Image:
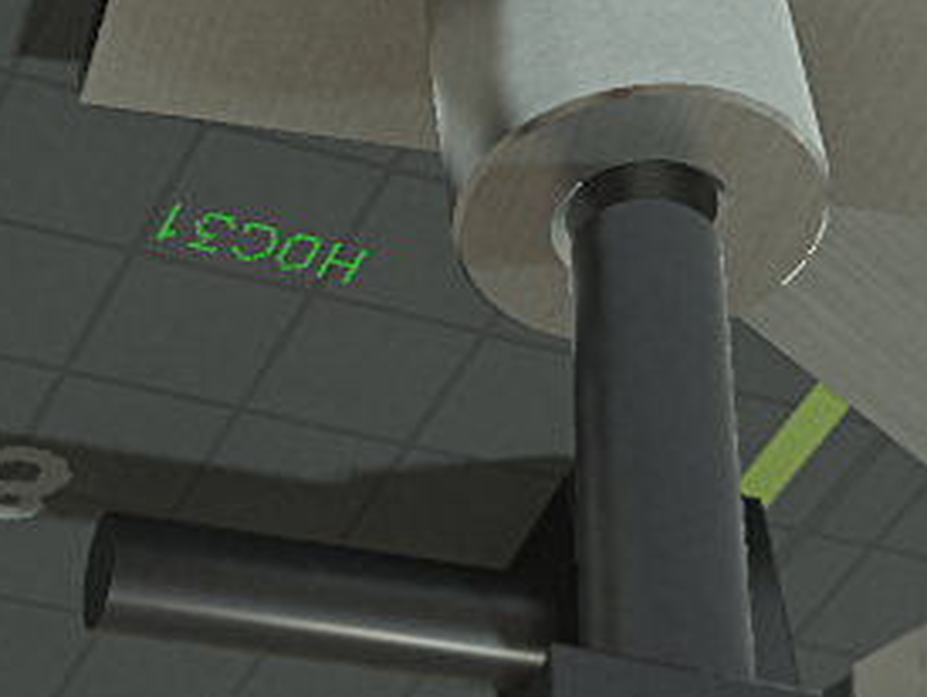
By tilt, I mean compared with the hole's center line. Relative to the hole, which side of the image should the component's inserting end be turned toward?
Left

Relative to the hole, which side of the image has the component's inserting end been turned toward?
Right

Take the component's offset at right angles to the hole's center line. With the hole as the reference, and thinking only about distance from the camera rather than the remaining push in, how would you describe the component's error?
Closer to the camera than the target

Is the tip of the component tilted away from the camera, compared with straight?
Yes
